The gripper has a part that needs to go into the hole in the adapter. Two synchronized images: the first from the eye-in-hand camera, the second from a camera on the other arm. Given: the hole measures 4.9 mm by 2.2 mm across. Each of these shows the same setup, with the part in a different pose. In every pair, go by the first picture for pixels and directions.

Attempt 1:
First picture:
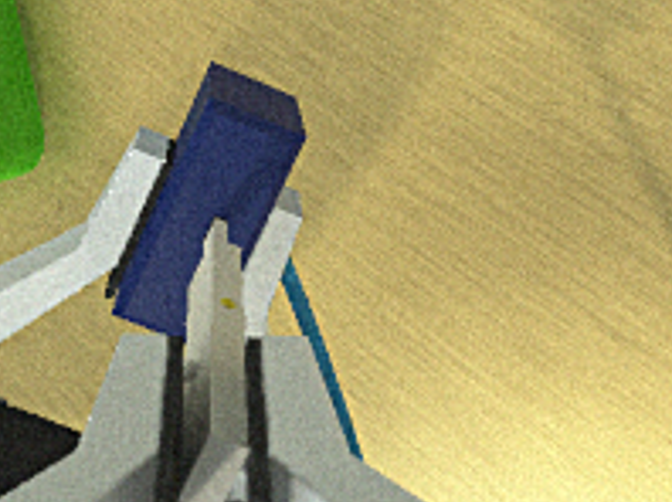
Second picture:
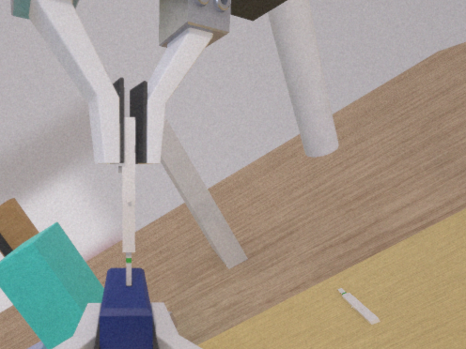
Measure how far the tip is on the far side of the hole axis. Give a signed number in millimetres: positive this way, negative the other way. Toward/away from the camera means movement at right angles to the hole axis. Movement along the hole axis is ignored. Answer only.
-0.1
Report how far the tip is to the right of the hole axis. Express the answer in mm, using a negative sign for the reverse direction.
0.0
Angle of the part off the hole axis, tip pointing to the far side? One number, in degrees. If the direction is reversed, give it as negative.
0
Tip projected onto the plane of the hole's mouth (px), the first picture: (215, 230)

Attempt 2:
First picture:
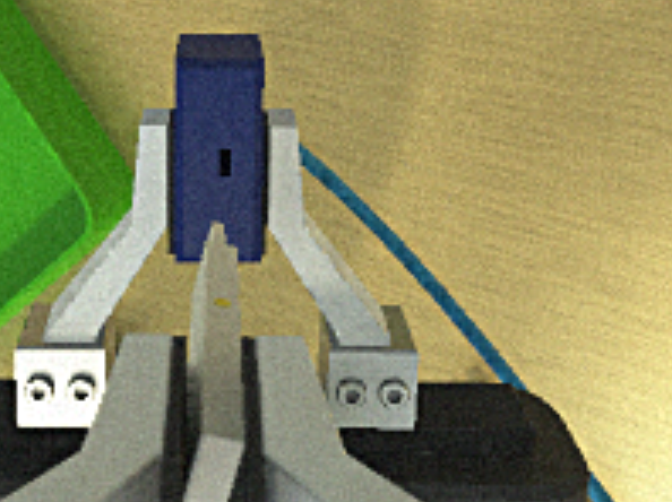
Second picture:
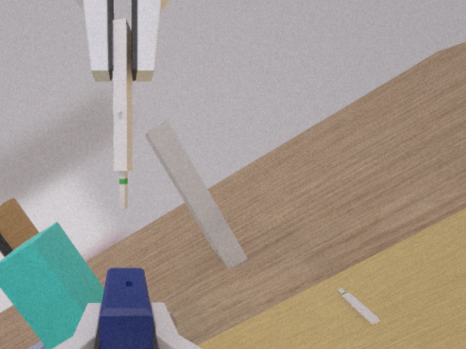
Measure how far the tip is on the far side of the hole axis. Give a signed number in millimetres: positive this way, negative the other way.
1.9
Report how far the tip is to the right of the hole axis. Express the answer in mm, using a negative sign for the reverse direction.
-1.7
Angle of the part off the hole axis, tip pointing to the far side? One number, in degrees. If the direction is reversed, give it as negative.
0
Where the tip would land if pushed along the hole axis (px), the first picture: (215, 173)
